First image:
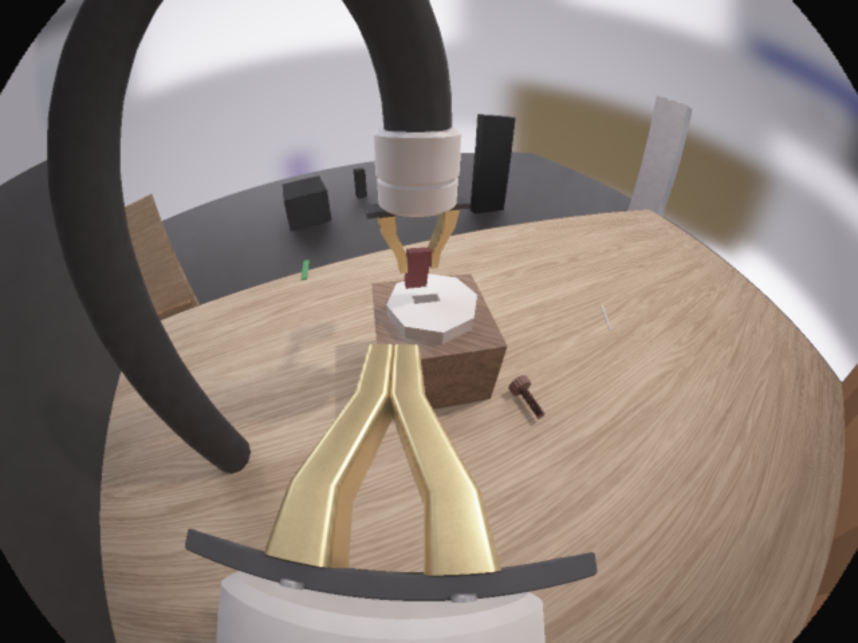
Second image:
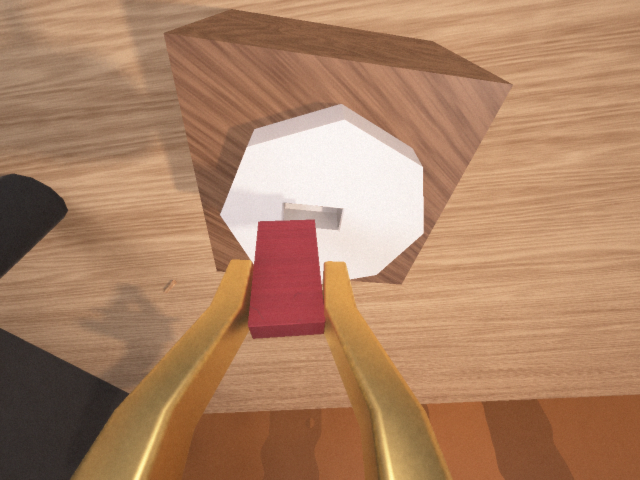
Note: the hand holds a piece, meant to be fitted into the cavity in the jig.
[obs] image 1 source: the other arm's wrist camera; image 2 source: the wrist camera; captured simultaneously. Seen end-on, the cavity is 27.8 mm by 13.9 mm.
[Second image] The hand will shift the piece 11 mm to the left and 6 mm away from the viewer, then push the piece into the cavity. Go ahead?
Not yet. That move goes the wrong way. Tilt the piece's rear end 5 degrees to the left and 3 degrees toward the viewer, pivoting on its tip. Twist it 5 degrees clockwise, as seen from its rear end. Shift the piece 11 mm to the right and 6 mm away from the viewer. Then slide it straight in.
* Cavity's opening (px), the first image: [426, 298]
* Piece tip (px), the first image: [415, 285]
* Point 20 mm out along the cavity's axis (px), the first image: [426, 283]
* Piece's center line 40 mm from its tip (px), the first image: [418, 254]
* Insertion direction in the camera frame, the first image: [-0.02, 0.72, 0.69]
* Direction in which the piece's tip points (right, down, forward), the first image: [-0.11, 0.69, 0.71]
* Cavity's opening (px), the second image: [312, 218]
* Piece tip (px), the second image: [287, 227]
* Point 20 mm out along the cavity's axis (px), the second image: [311, 247]
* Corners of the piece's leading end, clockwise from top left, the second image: [258, 220], [314, 218], [314, 234], [261, 236]
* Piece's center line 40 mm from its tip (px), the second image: [287, 315]
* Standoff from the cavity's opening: 15 mm
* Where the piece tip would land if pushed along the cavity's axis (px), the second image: [289, 206]
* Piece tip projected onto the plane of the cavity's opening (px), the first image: [415, 296]
